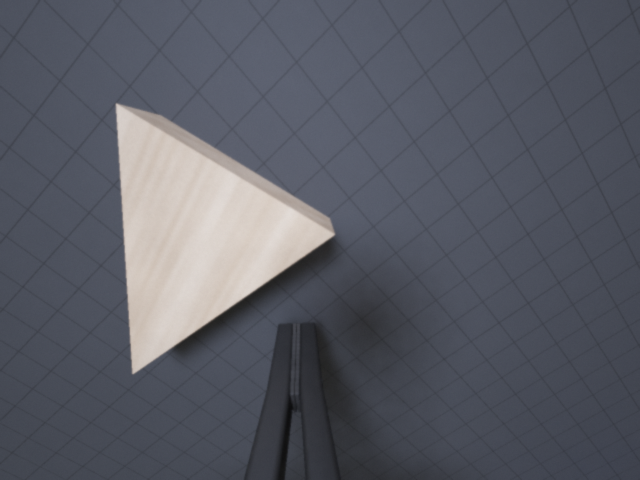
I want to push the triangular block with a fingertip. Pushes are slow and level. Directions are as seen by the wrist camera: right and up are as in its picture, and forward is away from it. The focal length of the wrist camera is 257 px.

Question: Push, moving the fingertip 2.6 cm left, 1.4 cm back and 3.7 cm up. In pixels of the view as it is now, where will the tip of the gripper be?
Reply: (229, 251)

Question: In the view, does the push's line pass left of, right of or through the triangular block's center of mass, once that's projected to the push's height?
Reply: Through it

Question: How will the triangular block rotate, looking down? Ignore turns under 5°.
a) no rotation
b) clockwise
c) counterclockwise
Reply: a

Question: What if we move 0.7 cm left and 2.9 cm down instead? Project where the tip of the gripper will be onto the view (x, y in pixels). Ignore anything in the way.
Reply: (281, 400)
